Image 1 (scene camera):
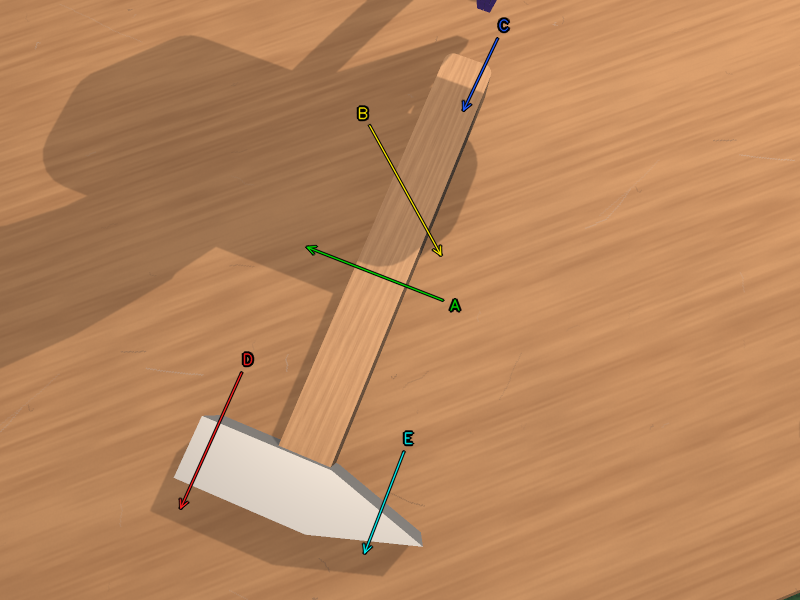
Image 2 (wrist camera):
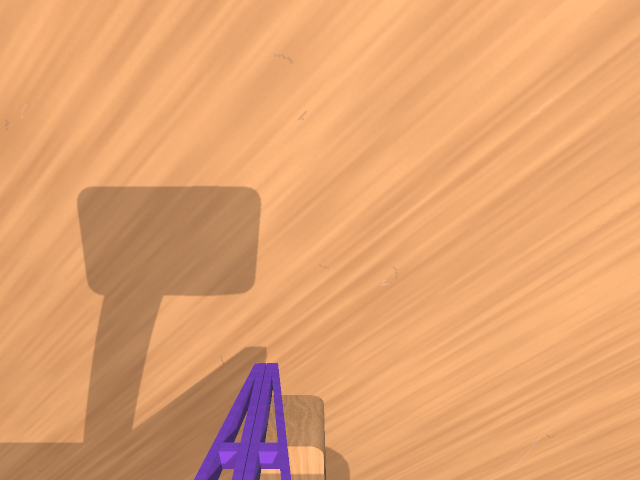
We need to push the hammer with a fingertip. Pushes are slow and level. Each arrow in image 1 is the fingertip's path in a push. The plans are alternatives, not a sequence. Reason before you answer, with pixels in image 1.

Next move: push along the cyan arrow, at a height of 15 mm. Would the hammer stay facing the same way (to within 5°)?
Center of mass: (299, 453)
Path: (403, 451) to (364, 552)
Looking along the push, its line passes 40 mm left of the center of mass.
Pushing on the left turns it clockwise.
Answer: No.

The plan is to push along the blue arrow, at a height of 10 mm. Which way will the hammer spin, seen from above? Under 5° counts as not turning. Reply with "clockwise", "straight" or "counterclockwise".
Center of mass: (299, 453)
Path: (497, 38) to (463, 110)
The line of the push goes through the center of mass.
That leaves almost no lever to turn it.
Answer: straight
